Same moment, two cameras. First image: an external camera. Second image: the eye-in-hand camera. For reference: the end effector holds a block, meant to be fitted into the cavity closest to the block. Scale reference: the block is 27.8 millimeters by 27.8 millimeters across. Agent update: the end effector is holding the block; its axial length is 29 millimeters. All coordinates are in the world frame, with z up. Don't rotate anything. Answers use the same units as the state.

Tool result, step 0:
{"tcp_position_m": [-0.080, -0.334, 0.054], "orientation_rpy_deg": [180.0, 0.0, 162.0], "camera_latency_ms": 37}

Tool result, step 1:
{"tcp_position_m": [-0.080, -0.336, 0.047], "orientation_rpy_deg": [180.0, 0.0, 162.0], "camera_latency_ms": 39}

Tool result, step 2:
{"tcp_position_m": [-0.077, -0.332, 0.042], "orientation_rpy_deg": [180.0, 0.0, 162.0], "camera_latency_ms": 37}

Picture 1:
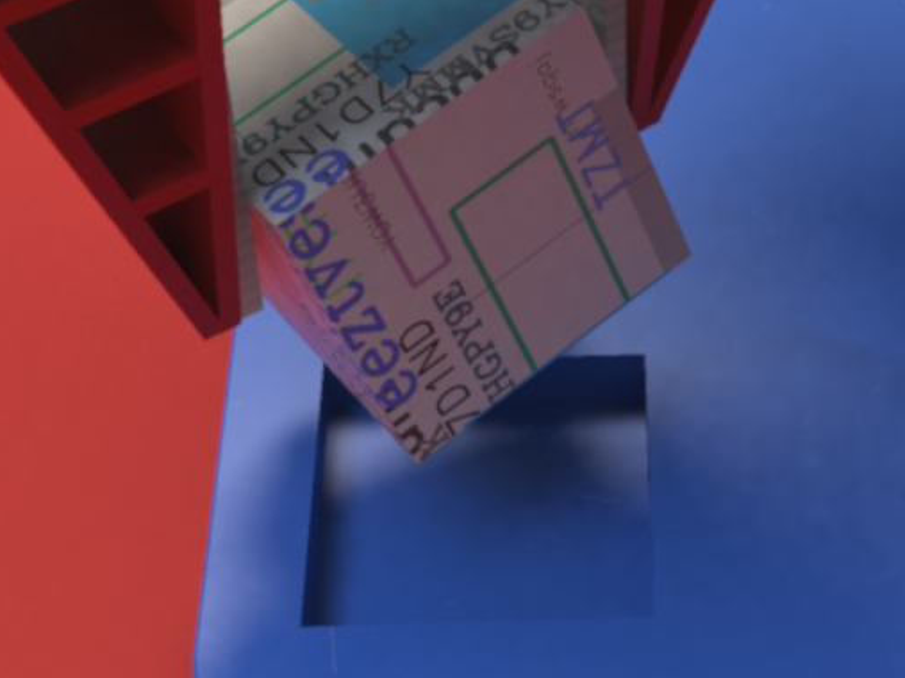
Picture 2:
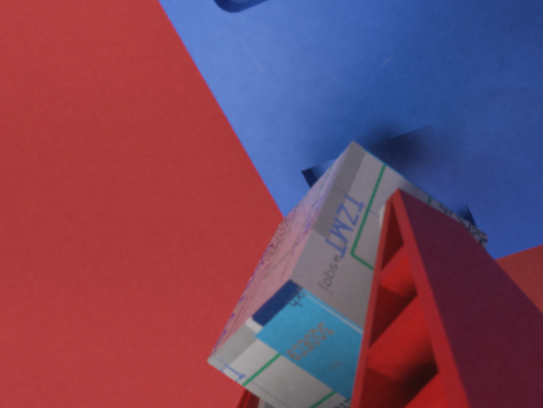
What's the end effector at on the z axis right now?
0.042 m

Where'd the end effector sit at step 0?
[-0.080, -0.334, 0.054]

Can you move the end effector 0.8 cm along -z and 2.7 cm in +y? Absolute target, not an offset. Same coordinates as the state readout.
[-0.077, -0.305, 0.034]

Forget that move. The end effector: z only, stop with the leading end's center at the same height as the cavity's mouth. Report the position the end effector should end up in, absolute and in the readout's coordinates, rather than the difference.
[-0.077, -0.332, 0.025]

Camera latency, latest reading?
37 ms
